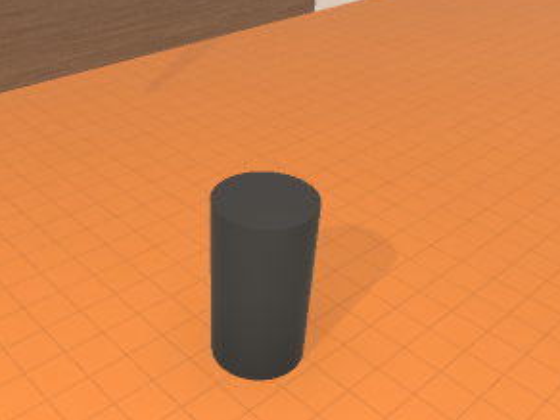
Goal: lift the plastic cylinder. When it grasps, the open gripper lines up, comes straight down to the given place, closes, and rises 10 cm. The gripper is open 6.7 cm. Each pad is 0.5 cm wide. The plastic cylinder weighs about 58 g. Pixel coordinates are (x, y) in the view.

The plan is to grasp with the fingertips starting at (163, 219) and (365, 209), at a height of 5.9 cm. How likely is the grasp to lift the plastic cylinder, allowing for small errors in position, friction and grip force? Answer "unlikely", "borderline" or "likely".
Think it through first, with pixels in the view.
Way in: clear.
The fingers overlap it by 0.7 cm from their tips.
Width at the pads: 3.4 cm
Once gripped, the pads press on it head-on.
Weight: about 58 g
Center of mass: (261, 279), 0.2 cm horizontally from the middle of where it's gripped
The pads can hold that.
Answer: likely
